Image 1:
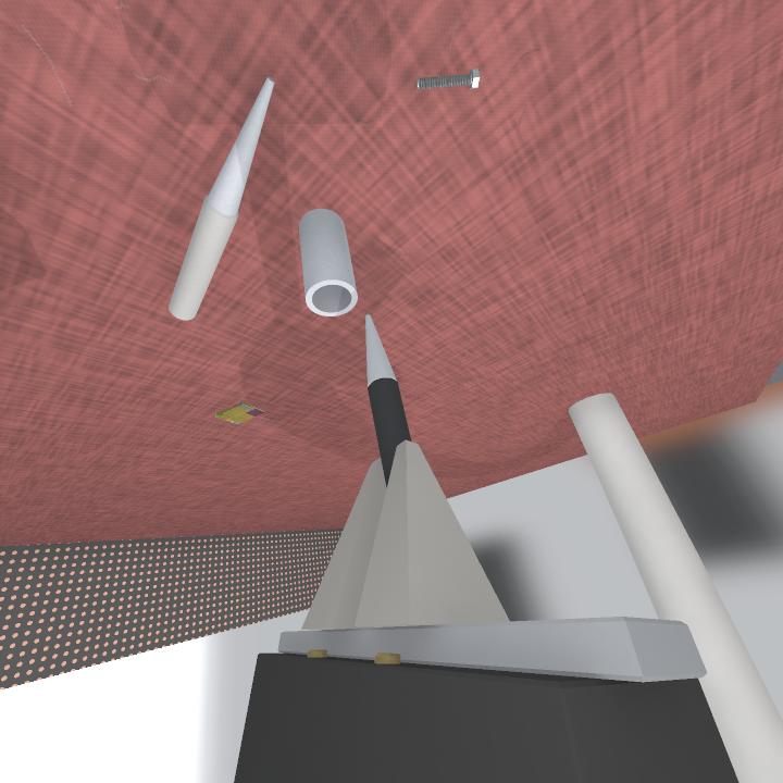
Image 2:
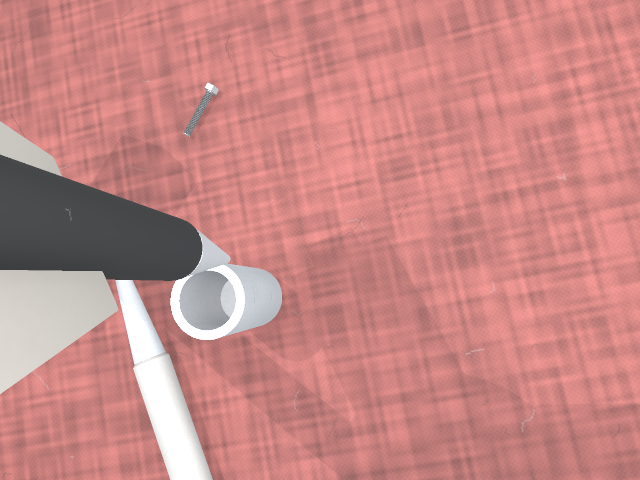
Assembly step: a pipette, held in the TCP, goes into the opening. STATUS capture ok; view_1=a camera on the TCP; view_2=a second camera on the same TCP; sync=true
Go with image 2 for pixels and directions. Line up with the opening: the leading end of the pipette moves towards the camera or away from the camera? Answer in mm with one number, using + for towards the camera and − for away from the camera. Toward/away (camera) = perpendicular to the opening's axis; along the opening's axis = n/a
-8
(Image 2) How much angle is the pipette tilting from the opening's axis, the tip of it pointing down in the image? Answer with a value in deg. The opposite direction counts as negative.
0
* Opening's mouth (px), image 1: (332, 299)
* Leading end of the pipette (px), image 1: (367, 316)
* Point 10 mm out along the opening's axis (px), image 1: (334, 318)
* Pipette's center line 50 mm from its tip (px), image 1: (393, 434)
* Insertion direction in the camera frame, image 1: [-0.18, -0.87, 0.45]
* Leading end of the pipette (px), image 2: (226, 259)
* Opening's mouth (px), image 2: (207, 300)
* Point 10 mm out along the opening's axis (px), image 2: (191, 301)
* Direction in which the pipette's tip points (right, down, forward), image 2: [0.10, 0.10, 0.99]
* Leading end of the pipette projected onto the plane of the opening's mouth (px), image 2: (238, 261)
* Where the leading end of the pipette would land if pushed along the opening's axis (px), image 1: (364, 299)
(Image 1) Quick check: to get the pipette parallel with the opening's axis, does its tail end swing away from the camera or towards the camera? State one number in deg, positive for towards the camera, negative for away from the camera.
3
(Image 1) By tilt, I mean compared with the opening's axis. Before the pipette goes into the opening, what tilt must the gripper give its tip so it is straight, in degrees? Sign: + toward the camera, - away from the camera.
-3°
